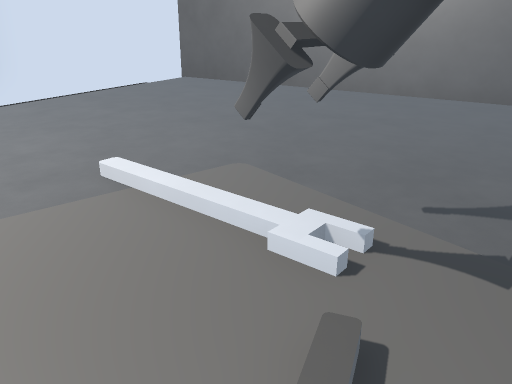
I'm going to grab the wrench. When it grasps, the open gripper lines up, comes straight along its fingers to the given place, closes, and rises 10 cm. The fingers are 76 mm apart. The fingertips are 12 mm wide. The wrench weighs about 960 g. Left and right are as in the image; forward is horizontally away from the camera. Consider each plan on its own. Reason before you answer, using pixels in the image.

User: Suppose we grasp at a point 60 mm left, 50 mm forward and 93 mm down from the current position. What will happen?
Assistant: Open fingertips: [171, 214] and [235, 188]
Their height above the table: 10 mm
Way in: clear.
The fingers overlap it by 11 mm from their tips.
Width at the pads: 24 mm
Once gripped, the pads press on it head-on.
Weight: about 960 g
Center of mass: [215, 202]
The pads can hold that.
Answer: It's held firmly, and lifts cleanly.

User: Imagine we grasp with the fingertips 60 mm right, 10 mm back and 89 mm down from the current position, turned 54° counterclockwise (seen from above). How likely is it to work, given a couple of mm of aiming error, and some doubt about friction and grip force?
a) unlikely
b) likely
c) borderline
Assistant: Open fingertips: [337, 207] and [385, 252]
Their height above the table: 14 mm
Way in: clear.
The fingers overlap it by 6 mm from their tips.
They meet a corner or a slope.
That's too steep for friction to hold.
Answer: a

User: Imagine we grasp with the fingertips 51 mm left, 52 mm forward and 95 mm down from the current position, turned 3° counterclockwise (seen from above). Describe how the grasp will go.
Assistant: Open fingertips: [185, 215] and [243, 189]
Their height above the table: 9 mm
Way in: clear.
The fingers overlap it by 13 mm from their tips.
Width at the pads: 24 mm
Once gripped, the pads press on it head-on.
Weight: about 960 g
Center of mass: [215, 202]
The pads can hold that.
Answer: It's held firmly, and lifts cleanly.

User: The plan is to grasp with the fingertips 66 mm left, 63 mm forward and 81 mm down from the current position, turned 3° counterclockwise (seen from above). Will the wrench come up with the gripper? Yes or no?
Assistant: Open fingertips: [167, 195] and [227, 171]
Their height above the table: 22 mm
Way in: clear.
Between the pads: nothing. They close 4 mm short of it.
Answer: No

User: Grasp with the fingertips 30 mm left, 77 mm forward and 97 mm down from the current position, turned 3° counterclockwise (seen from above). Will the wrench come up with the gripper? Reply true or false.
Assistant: Open fingertips: [213, 205] and [265, 181]
Their height above the table: 7 mm
Way in: a finger hits the wrench at [225, 201].
Answer: false
